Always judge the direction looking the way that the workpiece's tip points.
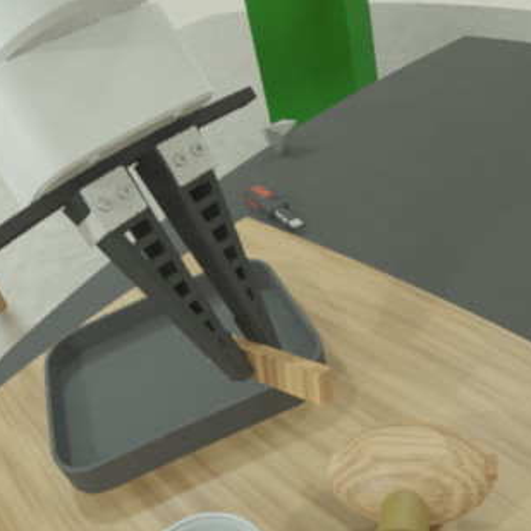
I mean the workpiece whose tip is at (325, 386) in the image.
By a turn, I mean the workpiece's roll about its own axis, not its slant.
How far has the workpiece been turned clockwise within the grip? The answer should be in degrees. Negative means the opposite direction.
-15.0
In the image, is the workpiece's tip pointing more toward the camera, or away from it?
toward
